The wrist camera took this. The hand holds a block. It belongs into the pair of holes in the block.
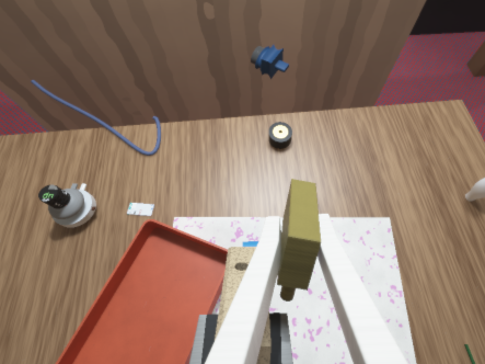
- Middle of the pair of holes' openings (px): (240, 285)
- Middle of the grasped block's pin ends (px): (287, 271)
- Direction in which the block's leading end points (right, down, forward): [-0.18, 0.90, 0.39]
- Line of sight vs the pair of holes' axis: 51°
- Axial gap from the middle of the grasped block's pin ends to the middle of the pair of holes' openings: 4.5 mm
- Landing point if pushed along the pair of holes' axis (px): (287, 278)
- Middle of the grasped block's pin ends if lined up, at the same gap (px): (240, 277)
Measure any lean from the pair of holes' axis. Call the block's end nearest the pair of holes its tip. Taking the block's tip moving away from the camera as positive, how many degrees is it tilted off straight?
9°
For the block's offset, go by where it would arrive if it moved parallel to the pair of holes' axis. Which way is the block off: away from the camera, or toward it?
away
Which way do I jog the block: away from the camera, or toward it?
toward
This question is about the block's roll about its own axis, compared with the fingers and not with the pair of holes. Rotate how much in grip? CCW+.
+2°
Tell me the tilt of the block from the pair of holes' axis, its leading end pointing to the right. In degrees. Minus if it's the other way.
-6
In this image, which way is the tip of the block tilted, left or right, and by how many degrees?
Left, 6 degrees
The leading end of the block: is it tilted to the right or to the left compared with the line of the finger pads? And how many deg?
Left, 14°
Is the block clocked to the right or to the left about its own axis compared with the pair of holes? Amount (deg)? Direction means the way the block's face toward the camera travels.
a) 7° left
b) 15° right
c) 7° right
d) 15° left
a
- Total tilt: 11°
